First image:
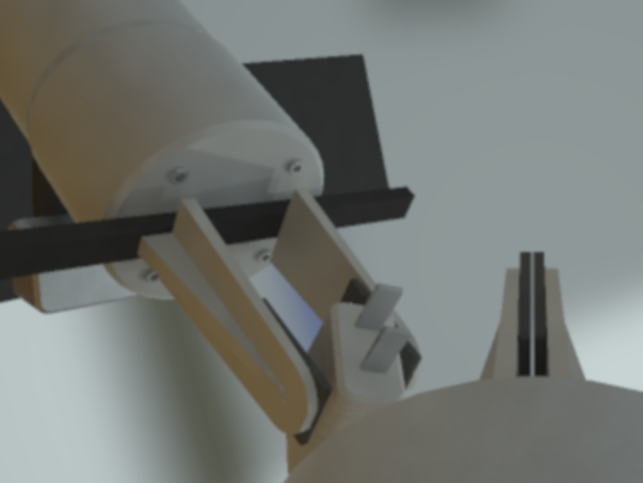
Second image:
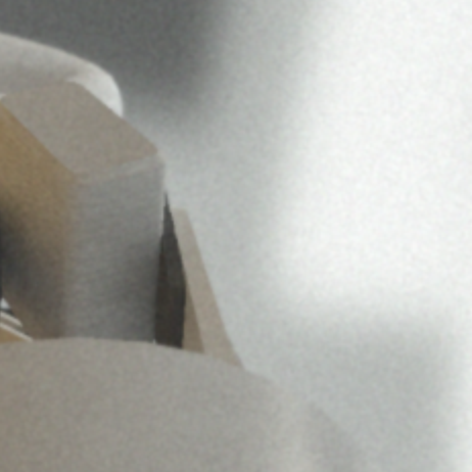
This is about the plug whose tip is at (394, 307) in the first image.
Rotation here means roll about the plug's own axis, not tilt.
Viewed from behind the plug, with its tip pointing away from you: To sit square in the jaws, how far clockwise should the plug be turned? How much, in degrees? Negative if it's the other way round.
27
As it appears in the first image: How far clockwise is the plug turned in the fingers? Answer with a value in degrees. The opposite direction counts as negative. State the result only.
27
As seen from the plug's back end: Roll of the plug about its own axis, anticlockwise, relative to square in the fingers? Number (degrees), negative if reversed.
27
